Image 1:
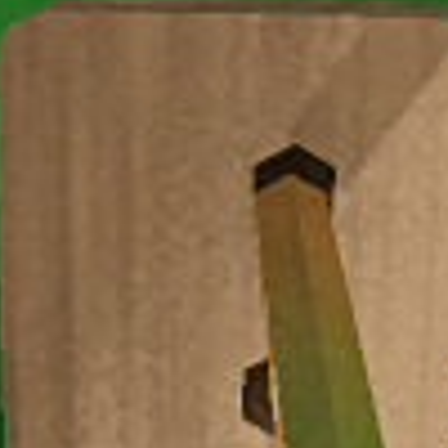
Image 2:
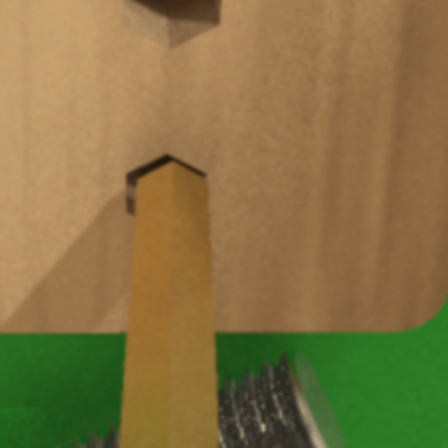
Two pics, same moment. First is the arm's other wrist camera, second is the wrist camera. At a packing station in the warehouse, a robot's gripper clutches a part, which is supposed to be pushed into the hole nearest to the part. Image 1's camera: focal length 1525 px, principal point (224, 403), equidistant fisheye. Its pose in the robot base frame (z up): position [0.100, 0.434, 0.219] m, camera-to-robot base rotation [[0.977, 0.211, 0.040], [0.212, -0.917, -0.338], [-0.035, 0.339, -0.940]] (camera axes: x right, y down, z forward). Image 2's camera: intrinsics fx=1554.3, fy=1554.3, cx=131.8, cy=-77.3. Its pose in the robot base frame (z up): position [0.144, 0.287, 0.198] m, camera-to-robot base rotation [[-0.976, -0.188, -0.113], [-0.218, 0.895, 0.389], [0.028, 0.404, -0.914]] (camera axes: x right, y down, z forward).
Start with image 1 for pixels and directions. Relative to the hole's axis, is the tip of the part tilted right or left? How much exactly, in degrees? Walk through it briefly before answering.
Tip at (289, 210)
50 mm back along its center line: (321, 404)
If it were straight, that would be at (292, 326)
The difference has a component of 31.2 px right
At about 10.46 px/mm, that's 31.2 / 10.46 = 3.0 mm
Its rear end leans asin(3.0 / 50) = 3° that way, so its tip points left
Answer: left, 3°
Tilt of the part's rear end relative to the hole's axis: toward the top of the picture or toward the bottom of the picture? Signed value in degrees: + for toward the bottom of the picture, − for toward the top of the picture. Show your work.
Tip at (289, 210)
50 mm back along its center line: (321, 404)
If it were straight, that would be at (292, 326)
The difference has a component of 80.4 px toward the bottom of the picture
At about 9.93 px/mm, that's 80.4 / 9.93 = 8.1 mm
Its rear end leans asin(8.1 / 50) = 9° that way, so its tip points toward the top of the picture
Answer: 9
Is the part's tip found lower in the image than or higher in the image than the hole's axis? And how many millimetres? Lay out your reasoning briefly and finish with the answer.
Tip at (289, 210), hole at (294, 189)
Gap along the axis ≈ 3.9 mm
Pushed straight in, it lands at (288, 204)
Its miss has a component of 15.1 px toward the bottom of the picture
Scale that way ≈ 7.61 px/mm
Offset = 15.1 / 7.61 = 2.0 mm
Answer: lower, 2.0 mm
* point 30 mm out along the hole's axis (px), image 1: (296, 245)
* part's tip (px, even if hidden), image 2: (172, 196)
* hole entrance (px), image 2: (165, 192)
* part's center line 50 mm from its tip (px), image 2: (169, 415)
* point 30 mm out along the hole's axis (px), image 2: (178, 343)
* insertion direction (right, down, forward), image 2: [-0.03, -0.40, 0.91]
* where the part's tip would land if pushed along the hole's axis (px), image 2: (171, 179)
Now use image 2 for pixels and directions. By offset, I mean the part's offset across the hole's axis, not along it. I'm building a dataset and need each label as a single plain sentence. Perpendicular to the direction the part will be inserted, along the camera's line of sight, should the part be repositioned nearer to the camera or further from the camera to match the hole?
It should be repositioned further from the camera.
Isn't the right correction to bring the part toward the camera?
No
